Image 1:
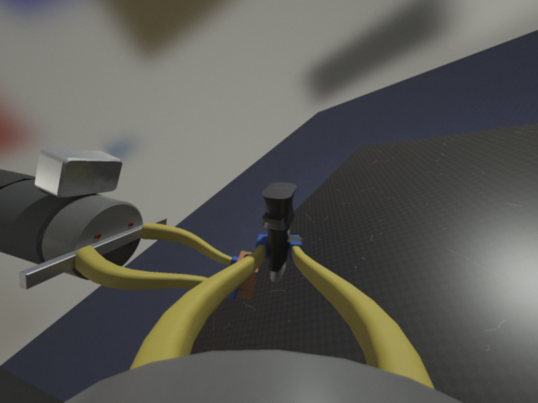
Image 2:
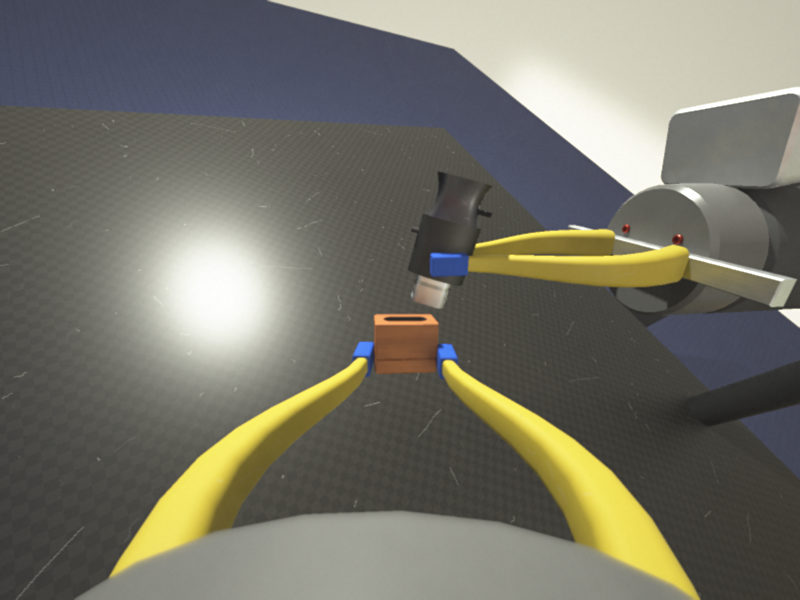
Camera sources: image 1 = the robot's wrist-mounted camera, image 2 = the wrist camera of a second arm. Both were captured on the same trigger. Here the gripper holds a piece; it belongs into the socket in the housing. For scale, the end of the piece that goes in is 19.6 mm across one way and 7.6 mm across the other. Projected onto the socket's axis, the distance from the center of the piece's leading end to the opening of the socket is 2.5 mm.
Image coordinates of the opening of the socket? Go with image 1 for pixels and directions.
(248, 260)

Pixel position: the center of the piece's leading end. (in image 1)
(278, 273)

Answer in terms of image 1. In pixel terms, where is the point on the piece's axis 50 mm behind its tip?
(279, 215)

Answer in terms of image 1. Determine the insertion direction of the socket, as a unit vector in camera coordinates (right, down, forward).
[-0.18, 0.96, 0.22]

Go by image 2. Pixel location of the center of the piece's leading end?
(426, 303)

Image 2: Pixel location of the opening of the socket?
(405, 318)

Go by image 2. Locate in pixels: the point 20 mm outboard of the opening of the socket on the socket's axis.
(406, 278)

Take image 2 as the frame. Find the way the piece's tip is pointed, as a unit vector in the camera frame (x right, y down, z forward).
[-0.25, 0.91, 0.34]

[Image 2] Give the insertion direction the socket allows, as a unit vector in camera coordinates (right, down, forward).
[-0.02, 0.98, 0.21]

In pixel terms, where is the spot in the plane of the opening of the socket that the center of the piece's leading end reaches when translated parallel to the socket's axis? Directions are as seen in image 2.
(426, 307)

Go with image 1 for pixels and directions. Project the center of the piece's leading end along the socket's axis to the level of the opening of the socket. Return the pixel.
(277, 276)

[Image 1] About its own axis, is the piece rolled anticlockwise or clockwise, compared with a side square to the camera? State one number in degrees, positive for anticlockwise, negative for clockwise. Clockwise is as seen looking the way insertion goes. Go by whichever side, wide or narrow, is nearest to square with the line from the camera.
-15

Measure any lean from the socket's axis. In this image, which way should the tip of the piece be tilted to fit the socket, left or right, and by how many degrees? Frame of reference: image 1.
Left, 10 degrees

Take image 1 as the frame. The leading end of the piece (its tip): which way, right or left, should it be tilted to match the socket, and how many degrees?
Left, 10°

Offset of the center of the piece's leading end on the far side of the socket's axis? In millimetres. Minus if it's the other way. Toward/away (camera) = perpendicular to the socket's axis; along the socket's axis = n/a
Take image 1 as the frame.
-14.5

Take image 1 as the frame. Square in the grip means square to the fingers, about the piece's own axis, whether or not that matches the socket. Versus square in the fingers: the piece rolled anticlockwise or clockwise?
Clockwise

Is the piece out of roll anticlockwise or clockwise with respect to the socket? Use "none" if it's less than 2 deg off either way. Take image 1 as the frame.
Clockwise

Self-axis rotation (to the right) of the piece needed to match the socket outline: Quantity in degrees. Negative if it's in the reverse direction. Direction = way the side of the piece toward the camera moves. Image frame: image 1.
15

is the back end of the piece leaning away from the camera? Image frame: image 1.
no

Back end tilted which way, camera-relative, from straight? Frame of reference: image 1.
Toward the camera.

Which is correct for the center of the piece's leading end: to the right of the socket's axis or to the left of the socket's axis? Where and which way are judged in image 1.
Right

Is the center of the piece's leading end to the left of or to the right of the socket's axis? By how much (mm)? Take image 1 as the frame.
Right, 24.9 mm
